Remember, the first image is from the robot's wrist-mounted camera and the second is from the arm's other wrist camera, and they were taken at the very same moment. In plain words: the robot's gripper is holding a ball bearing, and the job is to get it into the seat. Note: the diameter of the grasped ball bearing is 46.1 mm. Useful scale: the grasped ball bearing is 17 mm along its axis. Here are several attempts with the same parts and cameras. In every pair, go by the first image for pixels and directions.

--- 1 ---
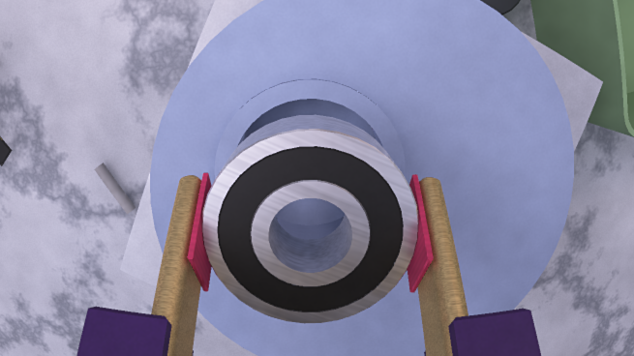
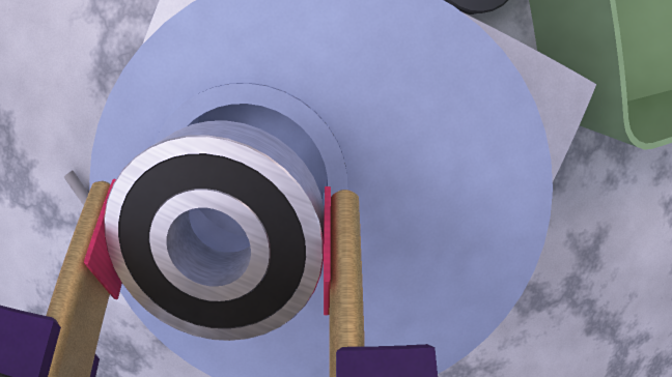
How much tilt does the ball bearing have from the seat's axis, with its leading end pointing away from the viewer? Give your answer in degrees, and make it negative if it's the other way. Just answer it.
0.2
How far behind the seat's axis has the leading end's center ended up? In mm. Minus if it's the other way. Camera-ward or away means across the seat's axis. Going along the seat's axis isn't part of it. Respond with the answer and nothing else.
0.0
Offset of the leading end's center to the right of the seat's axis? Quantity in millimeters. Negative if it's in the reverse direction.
-0.3
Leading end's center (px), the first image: (309, 207)
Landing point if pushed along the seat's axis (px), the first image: (309, 176)

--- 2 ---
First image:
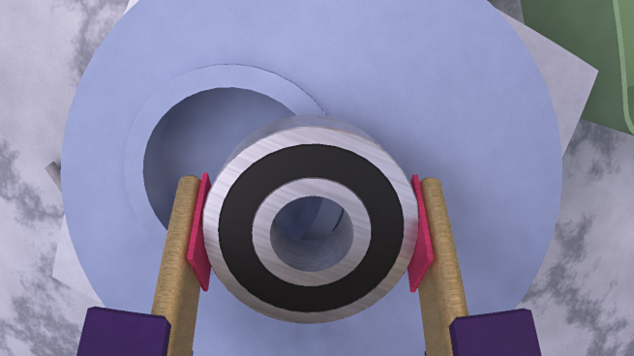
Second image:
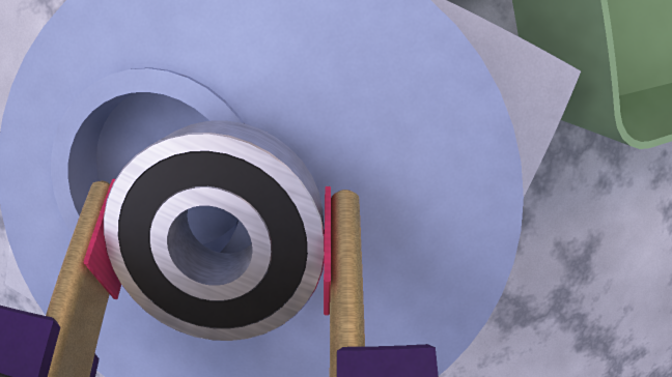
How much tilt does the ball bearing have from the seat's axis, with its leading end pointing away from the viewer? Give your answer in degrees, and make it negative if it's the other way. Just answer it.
2.2
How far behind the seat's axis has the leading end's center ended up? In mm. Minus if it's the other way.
1.0
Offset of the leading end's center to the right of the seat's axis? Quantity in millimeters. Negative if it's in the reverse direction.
20.2
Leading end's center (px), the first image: (308, 208)
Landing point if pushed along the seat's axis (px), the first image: (308, 202)

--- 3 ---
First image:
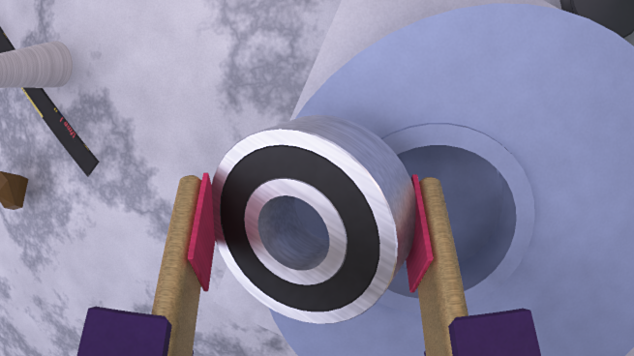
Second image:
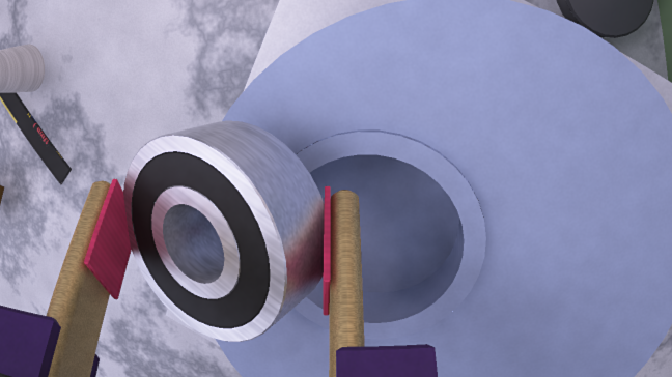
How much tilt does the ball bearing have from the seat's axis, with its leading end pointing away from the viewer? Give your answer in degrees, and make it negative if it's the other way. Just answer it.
-0.6
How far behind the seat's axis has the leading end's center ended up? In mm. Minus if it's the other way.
-9.1
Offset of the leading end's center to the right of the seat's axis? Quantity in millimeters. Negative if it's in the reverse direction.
-28.2
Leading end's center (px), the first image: (326, 207)
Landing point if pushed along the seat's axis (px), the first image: (333, 190)
